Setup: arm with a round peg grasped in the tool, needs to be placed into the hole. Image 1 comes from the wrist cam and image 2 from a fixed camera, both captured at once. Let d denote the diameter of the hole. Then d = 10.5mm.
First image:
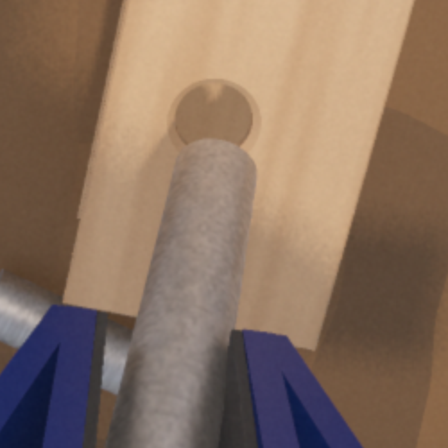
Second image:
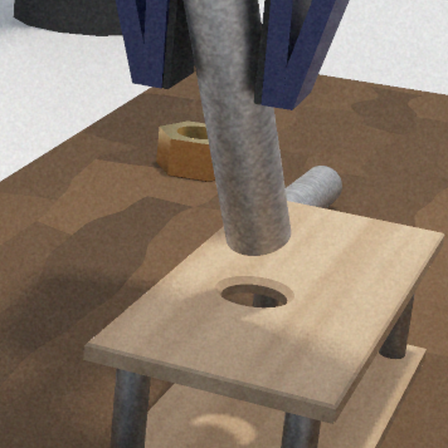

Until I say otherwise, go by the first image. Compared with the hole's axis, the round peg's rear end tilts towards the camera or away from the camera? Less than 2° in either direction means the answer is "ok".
away
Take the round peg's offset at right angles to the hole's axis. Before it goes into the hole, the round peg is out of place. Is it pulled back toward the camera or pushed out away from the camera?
Pushed out
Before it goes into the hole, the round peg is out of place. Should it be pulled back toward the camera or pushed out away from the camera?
Pulled back
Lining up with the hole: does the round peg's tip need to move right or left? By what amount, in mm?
right, 0.5 mm
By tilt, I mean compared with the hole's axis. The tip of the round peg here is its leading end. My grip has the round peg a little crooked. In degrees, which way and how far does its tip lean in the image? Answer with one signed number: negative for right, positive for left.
-13°
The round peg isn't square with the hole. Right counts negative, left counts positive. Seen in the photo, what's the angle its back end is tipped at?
13°
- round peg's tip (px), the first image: (216, 169)
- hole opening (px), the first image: (214, 123)
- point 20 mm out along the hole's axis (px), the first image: (224, 196)
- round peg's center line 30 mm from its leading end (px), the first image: (171, 395)
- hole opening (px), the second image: (254, 291)
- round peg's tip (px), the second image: (258, 235)
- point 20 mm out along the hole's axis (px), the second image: (268, 170)
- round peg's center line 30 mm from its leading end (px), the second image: (231, 67)
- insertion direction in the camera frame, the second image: [-0.10, 0.95, 0.29]
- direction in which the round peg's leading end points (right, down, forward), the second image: [0.14, 0.82, 0.55]
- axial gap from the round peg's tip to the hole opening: 10.0 mm
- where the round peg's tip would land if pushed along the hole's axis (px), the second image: (251, 295)
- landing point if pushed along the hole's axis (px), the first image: (212, 135)
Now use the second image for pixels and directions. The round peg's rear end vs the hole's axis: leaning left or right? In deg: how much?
left, 12°
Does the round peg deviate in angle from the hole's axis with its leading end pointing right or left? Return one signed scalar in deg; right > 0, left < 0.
+12
